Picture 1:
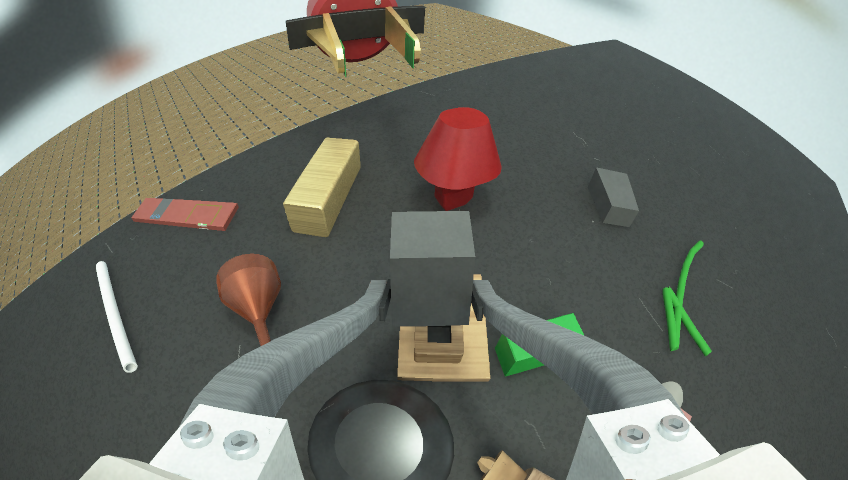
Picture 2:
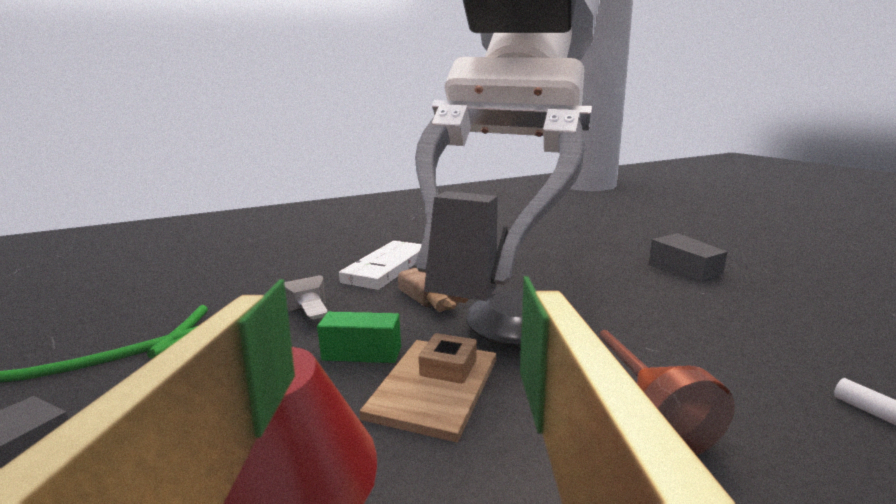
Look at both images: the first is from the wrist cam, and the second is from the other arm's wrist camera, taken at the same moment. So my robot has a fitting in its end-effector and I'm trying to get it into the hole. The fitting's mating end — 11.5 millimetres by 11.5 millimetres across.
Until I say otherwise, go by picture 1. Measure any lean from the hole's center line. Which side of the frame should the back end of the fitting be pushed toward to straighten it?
Right

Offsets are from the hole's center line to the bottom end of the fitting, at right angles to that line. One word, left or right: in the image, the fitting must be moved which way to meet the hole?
right

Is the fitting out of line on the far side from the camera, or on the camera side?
On the camera side, 2.9 mm.

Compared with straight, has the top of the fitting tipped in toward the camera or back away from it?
It has tipped 4 degrees in toward the camera.

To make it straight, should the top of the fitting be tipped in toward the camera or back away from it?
It should be tipped 4 degrees back away from the camera.

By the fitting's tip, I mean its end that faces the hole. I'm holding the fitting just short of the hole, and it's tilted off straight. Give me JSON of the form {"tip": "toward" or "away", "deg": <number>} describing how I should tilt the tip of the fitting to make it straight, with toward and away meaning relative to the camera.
{"tip": "toward", "deg": 4}
